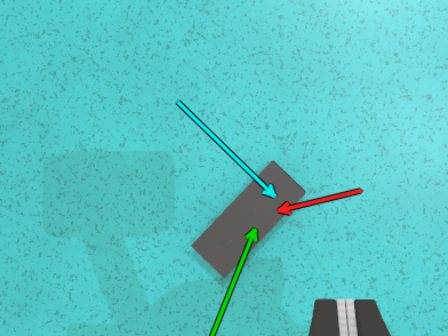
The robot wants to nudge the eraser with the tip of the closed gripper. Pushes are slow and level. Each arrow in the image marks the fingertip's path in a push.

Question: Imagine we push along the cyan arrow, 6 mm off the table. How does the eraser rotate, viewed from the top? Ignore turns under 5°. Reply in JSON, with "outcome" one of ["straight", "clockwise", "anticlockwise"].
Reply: {"outcome": "clockwise"}
